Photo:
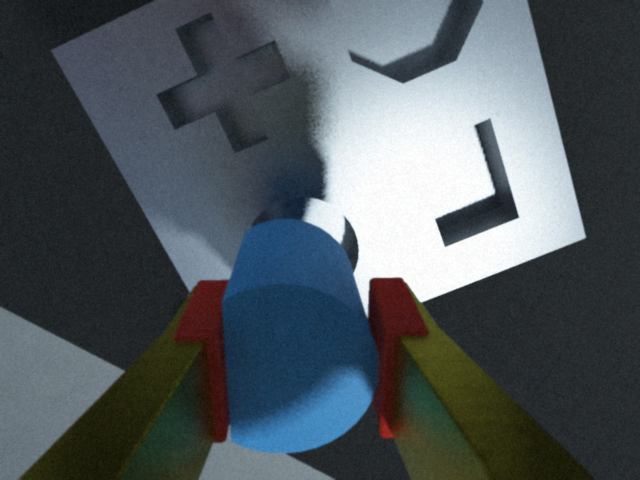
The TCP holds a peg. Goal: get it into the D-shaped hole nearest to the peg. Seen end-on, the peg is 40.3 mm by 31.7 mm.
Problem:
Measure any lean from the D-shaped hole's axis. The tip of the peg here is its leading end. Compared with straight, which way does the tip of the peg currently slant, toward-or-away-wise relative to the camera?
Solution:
Away from the camera

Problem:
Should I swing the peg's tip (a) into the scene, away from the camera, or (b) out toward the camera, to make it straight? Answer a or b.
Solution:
b

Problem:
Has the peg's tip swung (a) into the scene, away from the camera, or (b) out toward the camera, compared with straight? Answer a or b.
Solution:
a

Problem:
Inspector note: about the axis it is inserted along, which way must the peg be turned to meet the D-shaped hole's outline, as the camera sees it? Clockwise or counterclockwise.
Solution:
counterclockwise

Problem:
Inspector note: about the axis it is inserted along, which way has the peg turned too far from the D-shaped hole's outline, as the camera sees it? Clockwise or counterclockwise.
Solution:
clockwise

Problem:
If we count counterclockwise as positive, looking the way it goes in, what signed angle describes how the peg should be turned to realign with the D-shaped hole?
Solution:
23°

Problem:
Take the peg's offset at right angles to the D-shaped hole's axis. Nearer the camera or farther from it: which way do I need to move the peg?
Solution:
Farther from it.

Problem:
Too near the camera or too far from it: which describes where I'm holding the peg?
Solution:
Too near the camera.

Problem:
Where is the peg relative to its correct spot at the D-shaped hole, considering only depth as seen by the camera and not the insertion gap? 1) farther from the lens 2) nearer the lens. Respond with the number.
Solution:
2

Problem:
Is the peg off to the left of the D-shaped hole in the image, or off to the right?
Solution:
It's off to the left.

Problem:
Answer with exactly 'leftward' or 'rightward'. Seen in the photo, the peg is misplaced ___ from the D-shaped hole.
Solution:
leftward
